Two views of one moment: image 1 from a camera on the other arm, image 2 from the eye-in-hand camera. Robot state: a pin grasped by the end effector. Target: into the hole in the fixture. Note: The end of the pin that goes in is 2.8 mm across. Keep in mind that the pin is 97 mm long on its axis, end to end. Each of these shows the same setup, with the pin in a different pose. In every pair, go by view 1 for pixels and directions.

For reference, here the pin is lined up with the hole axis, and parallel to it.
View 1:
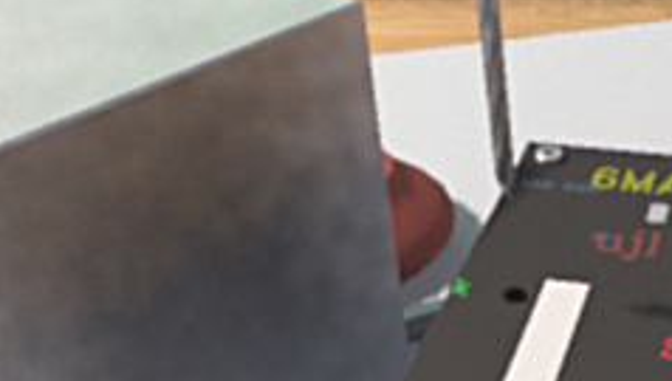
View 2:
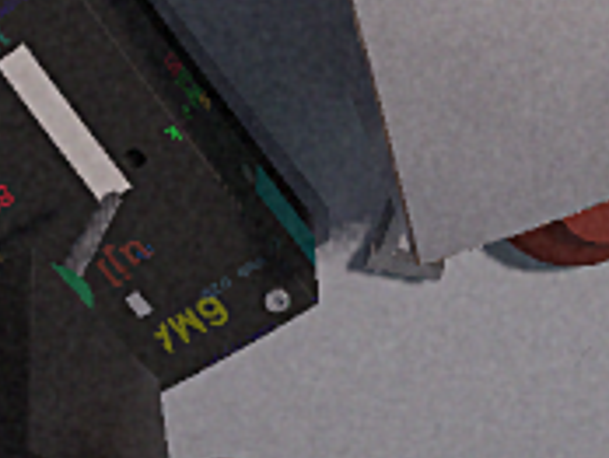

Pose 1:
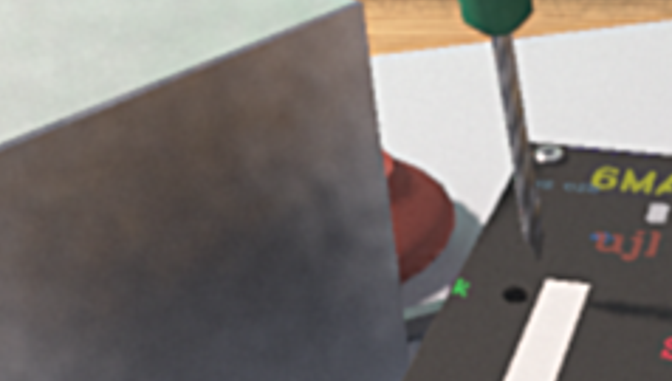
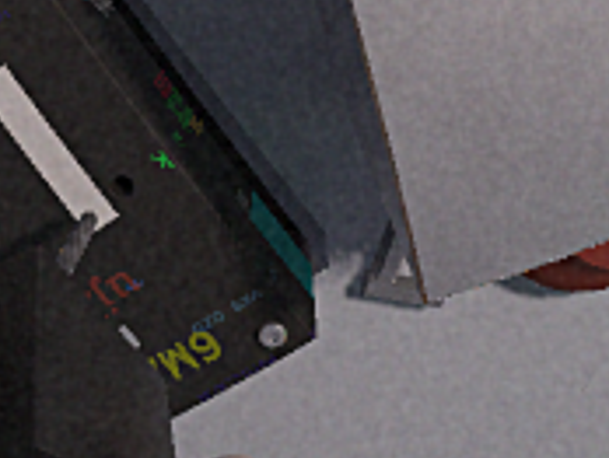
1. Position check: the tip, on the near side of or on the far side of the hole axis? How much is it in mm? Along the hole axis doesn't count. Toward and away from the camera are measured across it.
1.6 mm to the near side
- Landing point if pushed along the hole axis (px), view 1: [541, 298]

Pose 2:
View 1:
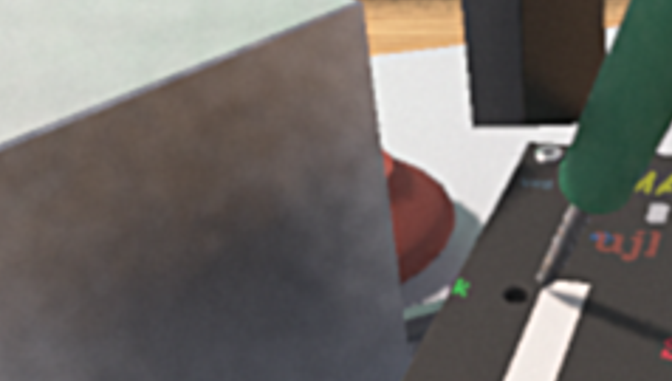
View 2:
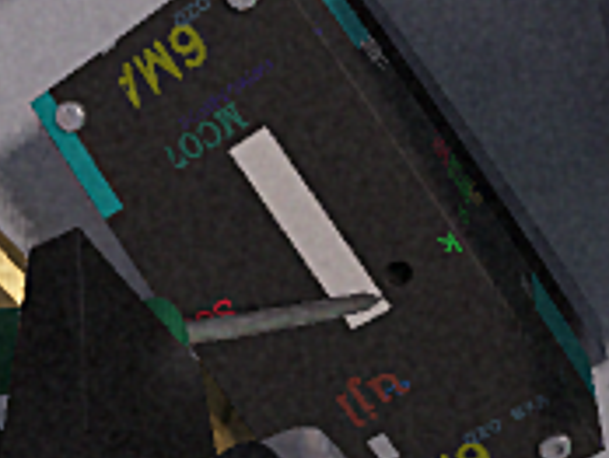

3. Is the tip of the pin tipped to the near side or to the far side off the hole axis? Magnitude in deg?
33° to the far side

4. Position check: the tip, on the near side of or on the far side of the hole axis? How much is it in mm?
0.6 mm to the far side
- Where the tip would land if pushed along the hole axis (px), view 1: [543, 288]
